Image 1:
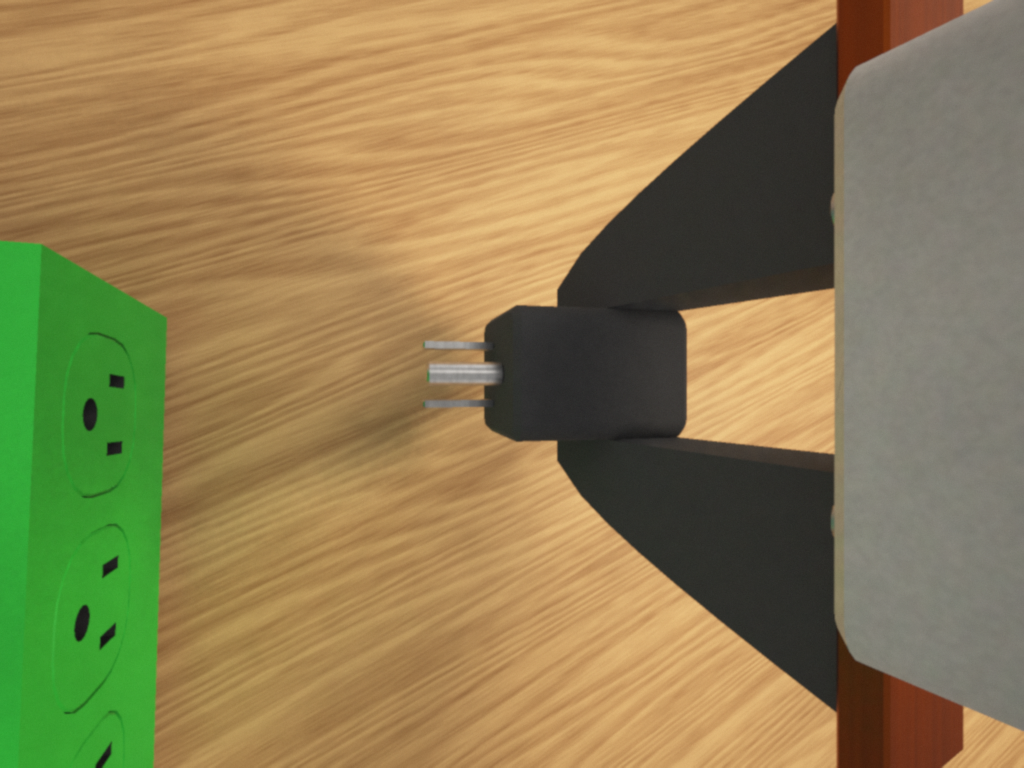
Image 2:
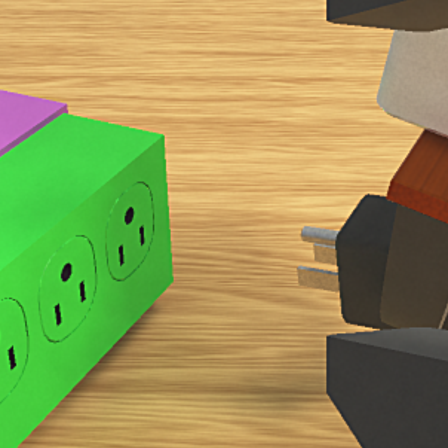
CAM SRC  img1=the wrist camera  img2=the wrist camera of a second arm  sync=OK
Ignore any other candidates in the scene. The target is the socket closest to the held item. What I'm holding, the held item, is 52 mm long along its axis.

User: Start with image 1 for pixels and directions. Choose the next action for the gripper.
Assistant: Tilt the held item's rear end 4.9° further from the camera, pivoting on its tip. Roll it 3.5° clockwise, as seen from its rear end. Shift the held item 8.1 mm toward the bottom of the picture and 3.8 mm further from the camera. Then guide it straight in.
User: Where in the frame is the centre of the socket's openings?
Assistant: (104, 414)
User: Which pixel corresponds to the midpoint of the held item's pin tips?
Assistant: (423, 374)
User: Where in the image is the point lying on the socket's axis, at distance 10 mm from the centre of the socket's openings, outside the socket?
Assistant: (168, 414)
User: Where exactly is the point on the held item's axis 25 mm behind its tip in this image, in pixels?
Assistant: (538, 374)
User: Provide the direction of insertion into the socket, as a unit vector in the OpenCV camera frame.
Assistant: [-0.95, -0.01, -0.32]
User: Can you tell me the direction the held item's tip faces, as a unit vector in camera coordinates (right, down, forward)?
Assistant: [-0.97, 0.00, -0.24]
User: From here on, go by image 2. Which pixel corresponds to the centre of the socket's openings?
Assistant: (130, 231)
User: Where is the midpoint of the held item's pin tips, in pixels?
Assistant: (304, 249)
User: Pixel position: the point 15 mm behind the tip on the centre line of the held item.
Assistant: (351, 257)
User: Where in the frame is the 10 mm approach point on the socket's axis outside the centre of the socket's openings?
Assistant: (157, 238)
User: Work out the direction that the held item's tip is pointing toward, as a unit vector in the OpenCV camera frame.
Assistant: [-0.89, -0.13, 0.44]
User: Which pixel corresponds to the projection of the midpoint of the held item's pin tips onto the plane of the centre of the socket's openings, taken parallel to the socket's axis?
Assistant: (142, 208)
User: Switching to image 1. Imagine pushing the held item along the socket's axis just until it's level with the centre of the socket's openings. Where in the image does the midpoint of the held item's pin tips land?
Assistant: (96, 368)
